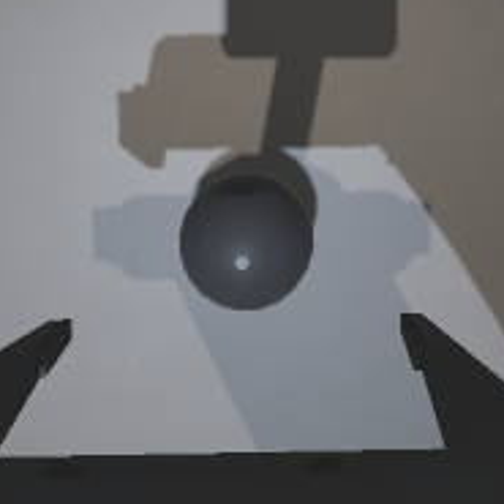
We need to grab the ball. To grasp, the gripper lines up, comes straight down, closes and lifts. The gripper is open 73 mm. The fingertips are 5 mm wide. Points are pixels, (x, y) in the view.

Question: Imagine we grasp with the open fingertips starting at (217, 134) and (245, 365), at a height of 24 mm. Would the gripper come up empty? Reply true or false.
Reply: false
